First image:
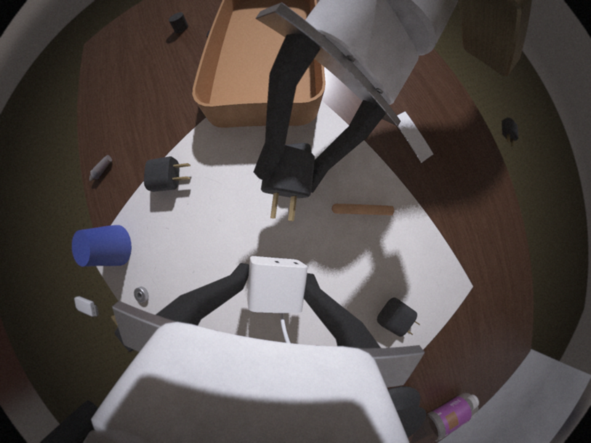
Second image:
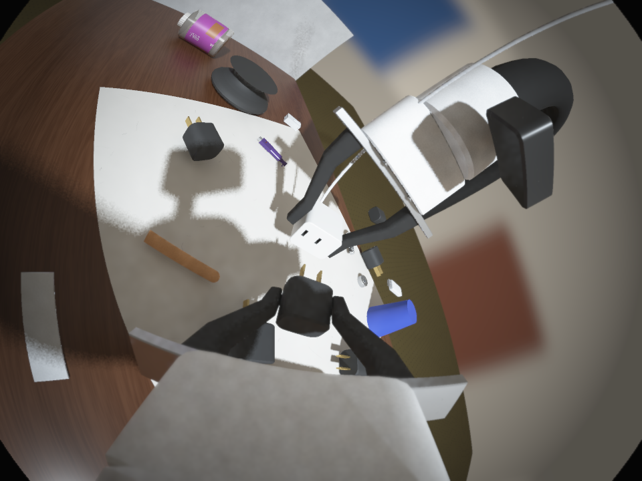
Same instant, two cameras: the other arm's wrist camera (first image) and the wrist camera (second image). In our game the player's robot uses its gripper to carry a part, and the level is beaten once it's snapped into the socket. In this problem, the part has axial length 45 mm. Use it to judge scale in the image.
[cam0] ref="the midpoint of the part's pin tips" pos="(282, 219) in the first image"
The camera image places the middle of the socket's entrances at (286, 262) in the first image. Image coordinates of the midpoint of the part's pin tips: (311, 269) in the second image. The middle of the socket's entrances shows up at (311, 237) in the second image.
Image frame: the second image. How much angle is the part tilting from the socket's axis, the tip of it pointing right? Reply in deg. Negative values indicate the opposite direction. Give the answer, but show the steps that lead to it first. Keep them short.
Tip at (311, 269)
30 mm back along its center line: (305, 306)
If it were straight, that would be at (305, 306)
The difference has a component of 0.0 px left
At about 1.59 px/mm, that's 0.0 / 1.59 = 0.0 mm
Its back end leans asin(0.0 / 30) = 0° that way
=> 0
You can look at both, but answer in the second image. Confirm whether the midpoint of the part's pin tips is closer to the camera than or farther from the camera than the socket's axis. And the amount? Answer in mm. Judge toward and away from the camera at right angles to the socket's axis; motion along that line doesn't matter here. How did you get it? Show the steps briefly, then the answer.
The second image: tip at (311, 269), socket at (311, 237)
The first image: tip at (282, 219), socket at (286, 262)
Let g be the gap along the axis, d the offset away from the second image's camera, and s the offset to the right in the second image
s ≈ 4.3 mm
In the second image it looks 22.1 mm out along the axis: 0.71 g + 0.7 d - 0.01 s = 22.1
In the first image it looks 26.9 mm out along the axis: 0.99 g + 0.12 d - 0.11 s = 26.9
Solving: g = 27.2 mm, d = 4.1 mm
=> farther, 4.1 mm
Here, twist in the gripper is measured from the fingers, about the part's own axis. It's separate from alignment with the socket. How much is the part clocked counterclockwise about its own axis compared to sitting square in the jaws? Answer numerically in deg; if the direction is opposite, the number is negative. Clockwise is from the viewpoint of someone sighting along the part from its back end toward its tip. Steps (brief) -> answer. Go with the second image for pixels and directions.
Across its tip, its midline runs from (302, 265) to (320, 272)
Square in the fingers, that would run from (301, 267) to (321, 270)
So it's rolled about 19° clockwise
=> -19
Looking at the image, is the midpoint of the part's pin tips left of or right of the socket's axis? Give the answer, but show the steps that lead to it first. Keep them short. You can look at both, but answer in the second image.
Tip at (311, 269), socket at (311, 237)
Gap along the axis ≈ 27.3 mm
Pushed straight in, it lands at (316, 241)
Its miss has a component of 5.5 px right
Scale that way ≈ 1.29 px/mm
Offset = 5.5 / 1.29 = 4.3 mm
=> right
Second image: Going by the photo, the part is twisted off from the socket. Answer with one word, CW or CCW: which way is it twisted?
CCW
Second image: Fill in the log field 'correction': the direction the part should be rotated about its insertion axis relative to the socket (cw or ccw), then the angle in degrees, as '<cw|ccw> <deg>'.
cw 11
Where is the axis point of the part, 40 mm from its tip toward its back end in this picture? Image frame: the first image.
(289, 160)
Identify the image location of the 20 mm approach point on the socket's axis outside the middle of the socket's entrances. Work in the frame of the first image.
(289, 232)
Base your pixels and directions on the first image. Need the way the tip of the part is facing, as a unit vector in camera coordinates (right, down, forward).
[-0.12, 0.99, -0.02]
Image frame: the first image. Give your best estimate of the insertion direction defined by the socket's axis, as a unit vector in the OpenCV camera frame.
[-0.11, 0.99, -0.03]
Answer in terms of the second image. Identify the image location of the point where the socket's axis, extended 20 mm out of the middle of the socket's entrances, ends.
(307, 256)
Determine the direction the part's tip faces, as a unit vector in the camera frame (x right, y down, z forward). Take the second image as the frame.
[0.10, -0.69, 0.71]
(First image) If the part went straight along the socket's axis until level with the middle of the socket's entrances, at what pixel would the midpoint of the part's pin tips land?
(277, 261)
